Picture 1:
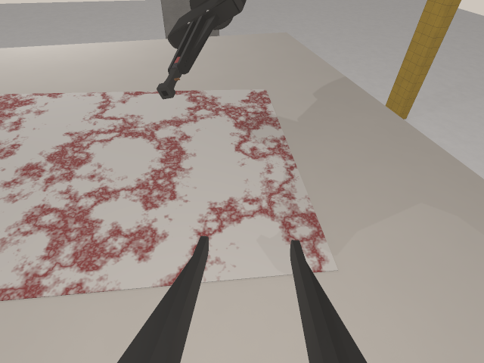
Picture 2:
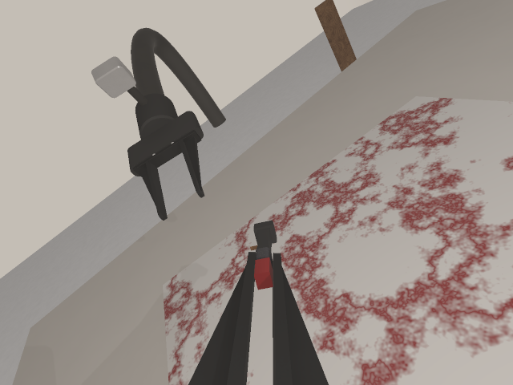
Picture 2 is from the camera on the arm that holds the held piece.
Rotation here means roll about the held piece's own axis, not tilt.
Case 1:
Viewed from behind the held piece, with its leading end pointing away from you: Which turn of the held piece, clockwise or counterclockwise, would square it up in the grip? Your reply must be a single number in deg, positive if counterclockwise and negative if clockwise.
-15.1
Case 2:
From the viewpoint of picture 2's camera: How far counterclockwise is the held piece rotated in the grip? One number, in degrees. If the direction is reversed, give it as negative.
15.1
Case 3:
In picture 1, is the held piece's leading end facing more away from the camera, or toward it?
Toward
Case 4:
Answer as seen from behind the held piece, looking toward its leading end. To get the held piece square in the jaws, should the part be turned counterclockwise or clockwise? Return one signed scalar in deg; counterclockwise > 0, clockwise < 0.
-15.1
